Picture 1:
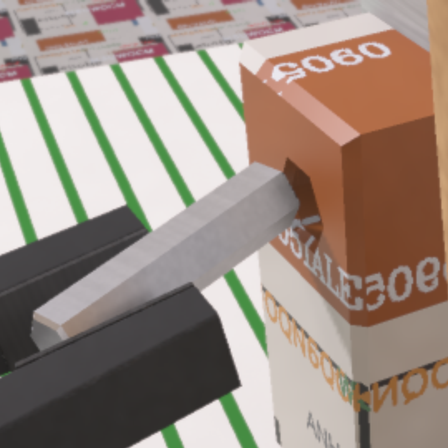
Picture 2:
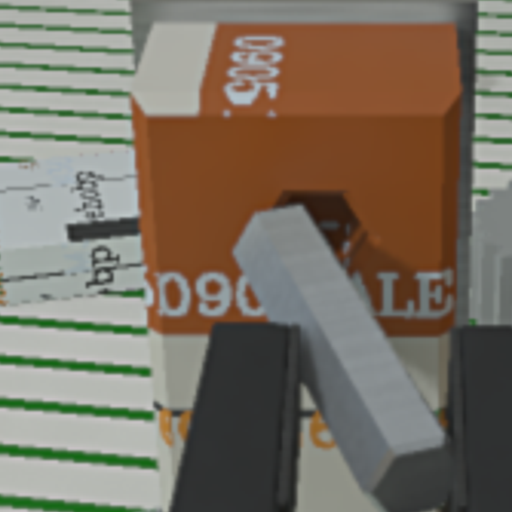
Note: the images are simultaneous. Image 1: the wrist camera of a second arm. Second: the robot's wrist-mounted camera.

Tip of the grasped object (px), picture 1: (276, 192)
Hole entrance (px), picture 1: (301, 206)
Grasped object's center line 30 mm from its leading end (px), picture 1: (110, 308)
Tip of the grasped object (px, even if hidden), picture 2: (276, 241)
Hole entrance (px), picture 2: (317, 239)
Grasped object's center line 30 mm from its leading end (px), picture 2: (379, 418)
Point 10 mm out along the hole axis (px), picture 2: (313, 286)
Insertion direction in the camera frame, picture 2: [0.02, -0.49, 0.87]
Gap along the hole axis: 2 mm
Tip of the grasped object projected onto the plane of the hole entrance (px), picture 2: (277, 233)
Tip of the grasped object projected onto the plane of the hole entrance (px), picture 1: (287, 188)
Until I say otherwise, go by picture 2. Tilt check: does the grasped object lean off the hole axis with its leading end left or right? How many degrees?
Left, 21°
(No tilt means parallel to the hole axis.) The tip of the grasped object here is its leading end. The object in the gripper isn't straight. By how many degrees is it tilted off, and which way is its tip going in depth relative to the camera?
4°, tip toward the camera
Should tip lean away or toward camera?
away
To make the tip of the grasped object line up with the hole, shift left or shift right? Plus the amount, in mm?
Right, 4 mm
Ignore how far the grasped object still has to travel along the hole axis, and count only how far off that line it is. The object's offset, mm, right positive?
-4 mm
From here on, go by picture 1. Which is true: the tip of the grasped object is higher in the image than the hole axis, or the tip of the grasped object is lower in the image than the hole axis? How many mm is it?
Higher, 3 mm
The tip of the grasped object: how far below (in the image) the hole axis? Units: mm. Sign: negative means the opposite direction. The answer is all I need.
-3
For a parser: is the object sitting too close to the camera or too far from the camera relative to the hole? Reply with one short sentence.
It is too far from the camera.
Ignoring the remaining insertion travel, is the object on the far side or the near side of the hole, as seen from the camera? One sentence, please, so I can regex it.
It is on the far side.
